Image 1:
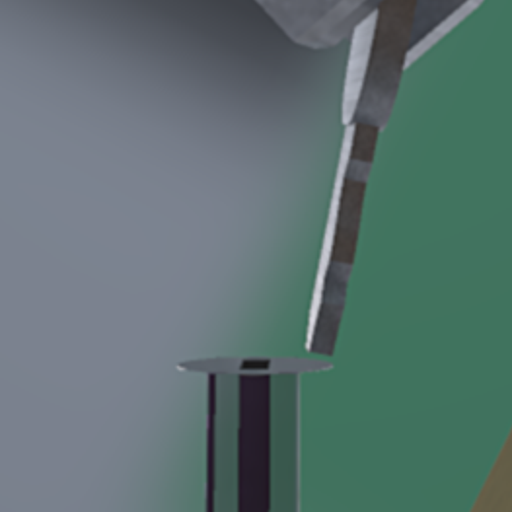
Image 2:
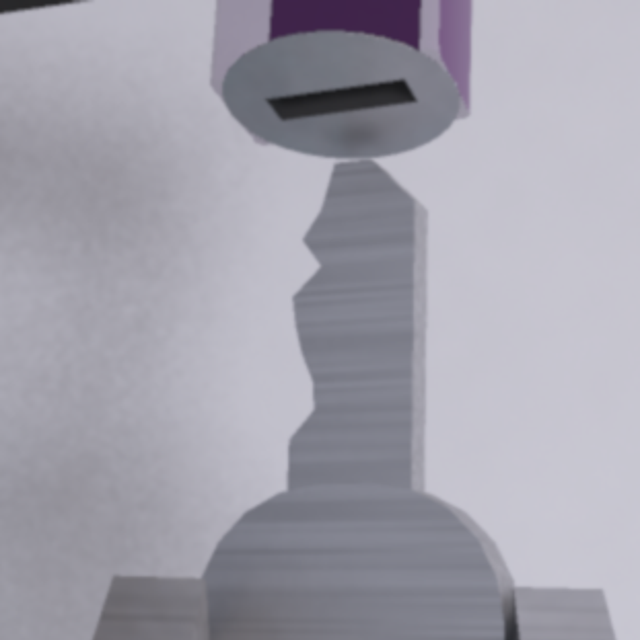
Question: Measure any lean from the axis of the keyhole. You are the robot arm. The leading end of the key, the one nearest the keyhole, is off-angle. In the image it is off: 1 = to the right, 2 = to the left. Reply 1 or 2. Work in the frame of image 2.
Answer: 2

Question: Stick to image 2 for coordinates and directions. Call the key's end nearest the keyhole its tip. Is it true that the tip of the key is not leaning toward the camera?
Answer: No

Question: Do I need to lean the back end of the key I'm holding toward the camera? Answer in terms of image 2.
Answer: Yes.

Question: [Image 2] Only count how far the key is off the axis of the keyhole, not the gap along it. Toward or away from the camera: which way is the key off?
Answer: Away from the camera

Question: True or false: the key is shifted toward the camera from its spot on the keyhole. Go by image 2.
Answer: False

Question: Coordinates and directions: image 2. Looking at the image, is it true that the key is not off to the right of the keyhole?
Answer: No

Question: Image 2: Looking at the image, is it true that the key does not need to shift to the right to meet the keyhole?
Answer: Yes
